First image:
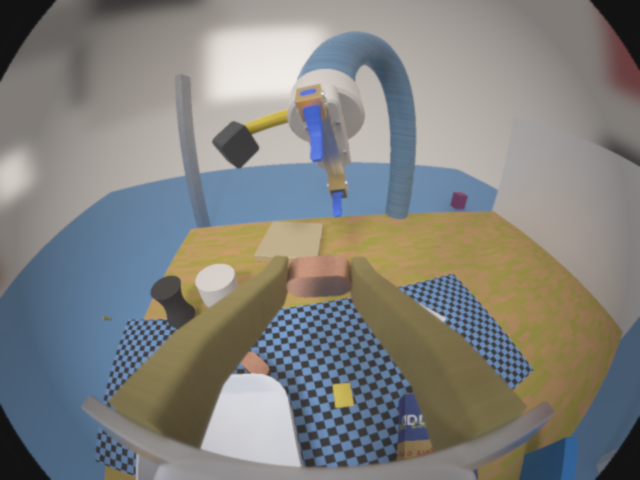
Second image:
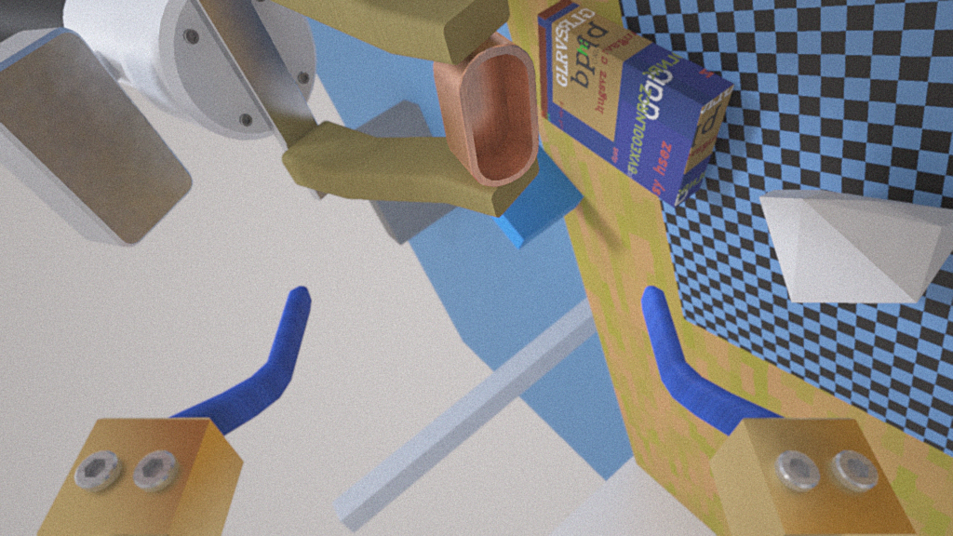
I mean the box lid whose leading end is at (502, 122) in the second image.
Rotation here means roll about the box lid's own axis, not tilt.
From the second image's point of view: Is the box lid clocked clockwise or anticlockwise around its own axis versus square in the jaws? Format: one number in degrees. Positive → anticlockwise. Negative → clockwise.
-7
